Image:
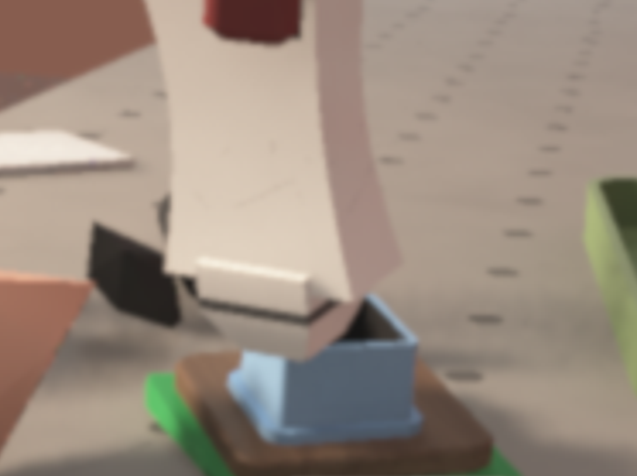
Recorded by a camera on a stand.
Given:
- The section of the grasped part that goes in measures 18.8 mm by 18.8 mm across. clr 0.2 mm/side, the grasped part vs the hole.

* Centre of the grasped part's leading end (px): (293, 341)
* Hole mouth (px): (331, 321)
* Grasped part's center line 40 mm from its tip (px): (265, 93)
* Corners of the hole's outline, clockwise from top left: (256, 302), (367, 297), (407, 340), (291, 346)
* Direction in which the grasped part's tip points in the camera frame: [0.02, 0.89, 0.45]
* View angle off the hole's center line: 68.9 degrees
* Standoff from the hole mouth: 2.6 mm
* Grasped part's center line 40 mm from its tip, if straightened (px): (310, 89)
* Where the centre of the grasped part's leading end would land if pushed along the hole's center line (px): (291, 357)
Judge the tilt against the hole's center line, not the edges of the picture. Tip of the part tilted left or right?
Right
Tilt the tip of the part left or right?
Left
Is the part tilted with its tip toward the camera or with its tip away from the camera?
It's tilted 3.3° with its tip away from the camera.
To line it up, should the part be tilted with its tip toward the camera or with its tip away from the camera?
Tilt it 3.3° with its tip toward the camera.
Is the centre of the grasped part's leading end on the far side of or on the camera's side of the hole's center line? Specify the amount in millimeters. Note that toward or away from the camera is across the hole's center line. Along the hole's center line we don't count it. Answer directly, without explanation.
Camera's side, 16.7 mm
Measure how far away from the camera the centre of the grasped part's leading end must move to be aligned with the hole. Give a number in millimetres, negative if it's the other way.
16.7
